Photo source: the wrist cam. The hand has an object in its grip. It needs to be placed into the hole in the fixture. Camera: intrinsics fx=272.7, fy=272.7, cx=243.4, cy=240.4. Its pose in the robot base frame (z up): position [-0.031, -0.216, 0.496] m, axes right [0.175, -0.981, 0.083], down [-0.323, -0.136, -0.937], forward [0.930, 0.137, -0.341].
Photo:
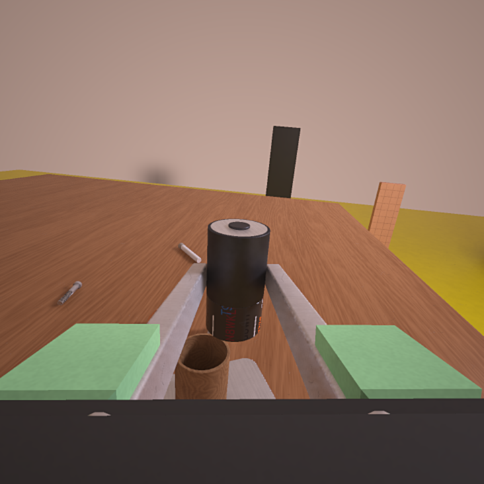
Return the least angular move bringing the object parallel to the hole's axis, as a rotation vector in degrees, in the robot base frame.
[1, 0, 0]
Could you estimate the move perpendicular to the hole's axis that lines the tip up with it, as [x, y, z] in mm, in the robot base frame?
[7.9, 20.5, 0.0]
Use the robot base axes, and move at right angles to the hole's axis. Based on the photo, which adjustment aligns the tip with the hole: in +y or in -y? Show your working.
Move right ≈ -18.2 mm, along [0.23, -0.97, 0.00]
Move away from the camera ≈ 12.3 mm, along [0.97, 0.23, 0.00]
y: -18.2 × -0.97 + 12.3 × 0.23 = 20.5 mm
So: +y
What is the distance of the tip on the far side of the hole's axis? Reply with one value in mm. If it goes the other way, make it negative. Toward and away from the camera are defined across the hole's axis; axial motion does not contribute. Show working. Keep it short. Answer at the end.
Tip at (233, 323), hole at (202, 351)
Gap along the axis ≈ 32.4 mm
Pushed straight in, it lands at (229, 365)
Its miss has a component of 14.0 px toward the camera
Scale that way ≈ 1.13 px/mm
Offset = 14.0 / 1.13 = 12.4 mm
So: -12.4
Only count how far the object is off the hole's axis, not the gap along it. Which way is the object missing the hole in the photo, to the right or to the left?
It's missing it to the right.
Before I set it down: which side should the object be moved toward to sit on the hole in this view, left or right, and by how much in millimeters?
Left, 18.2 millimeters
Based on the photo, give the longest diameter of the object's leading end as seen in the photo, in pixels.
55 px
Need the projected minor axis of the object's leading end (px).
35 px
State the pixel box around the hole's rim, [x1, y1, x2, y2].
[177, 334, 227, 370]
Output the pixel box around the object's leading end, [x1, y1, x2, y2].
[205, 308, 260, 342]
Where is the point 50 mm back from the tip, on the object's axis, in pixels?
(238, 246)
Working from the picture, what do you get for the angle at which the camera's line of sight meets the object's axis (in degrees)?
53°
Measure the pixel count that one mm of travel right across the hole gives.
1.5
